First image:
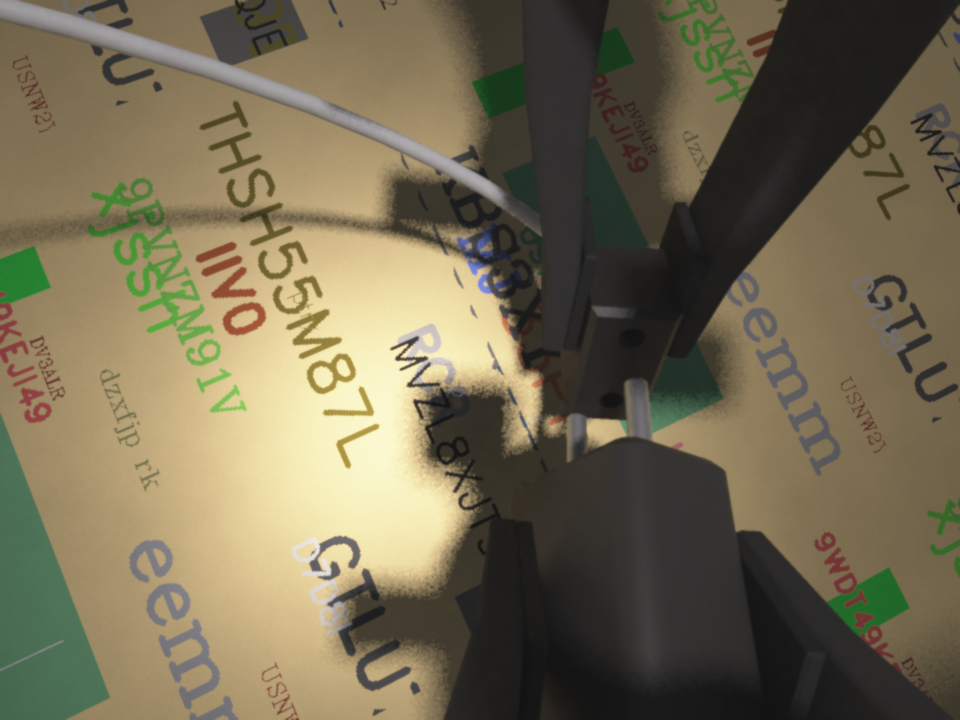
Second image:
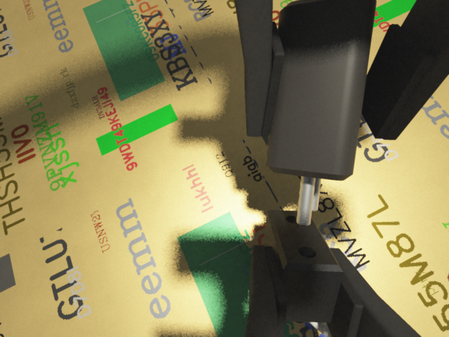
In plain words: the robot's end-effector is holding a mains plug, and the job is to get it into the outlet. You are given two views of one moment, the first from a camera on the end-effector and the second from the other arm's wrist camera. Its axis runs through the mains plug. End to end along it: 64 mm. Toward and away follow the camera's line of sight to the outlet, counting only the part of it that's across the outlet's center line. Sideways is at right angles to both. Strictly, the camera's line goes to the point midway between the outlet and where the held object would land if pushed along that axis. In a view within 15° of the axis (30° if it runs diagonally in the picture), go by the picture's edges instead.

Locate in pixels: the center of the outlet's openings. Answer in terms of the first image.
(620, 371)
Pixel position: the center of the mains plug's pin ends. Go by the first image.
(604, 400)
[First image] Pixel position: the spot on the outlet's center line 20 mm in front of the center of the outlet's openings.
(635, 451)
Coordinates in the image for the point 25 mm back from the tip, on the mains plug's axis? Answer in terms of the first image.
(609, 521)
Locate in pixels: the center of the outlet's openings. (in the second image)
(299, 234)
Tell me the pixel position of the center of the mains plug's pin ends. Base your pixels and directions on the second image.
(307, 216)
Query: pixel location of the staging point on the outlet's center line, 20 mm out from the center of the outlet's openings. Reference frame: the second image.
(307, 181)
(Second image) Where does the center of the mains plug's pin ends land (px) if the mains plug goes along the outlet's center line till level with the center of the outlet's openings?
(305, 228)
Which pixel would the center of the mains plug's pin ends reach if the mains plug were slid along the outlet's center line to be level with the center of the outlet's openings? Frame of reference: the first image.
(601, 382)
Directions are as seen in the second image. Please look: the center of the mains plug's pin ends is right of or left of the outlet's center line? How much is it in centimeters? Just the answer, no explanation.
0.2 cm right
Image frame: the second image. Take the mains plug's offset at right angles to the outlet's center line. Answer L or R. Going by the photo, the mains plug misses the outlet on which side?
R
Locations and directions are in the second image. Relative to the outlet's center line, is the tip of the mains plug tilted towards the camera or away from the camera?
towards
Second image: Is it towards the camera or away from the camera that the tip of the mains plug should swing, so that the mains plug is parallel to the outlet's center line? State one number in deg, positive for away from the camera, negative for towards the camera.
12
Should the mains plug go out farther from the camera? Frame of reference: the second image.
No
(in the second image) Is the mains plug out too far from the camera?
Yes
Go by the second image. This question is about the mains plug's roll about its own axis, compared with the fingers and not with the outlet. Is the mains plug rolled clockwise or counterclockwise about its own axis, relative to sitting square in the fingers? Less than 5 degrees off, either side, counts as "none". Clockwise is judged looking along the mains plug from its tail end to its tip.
clockwise
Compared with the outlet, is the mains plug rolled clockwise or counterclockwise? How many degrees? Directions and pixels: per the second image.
26 degrees clockwise
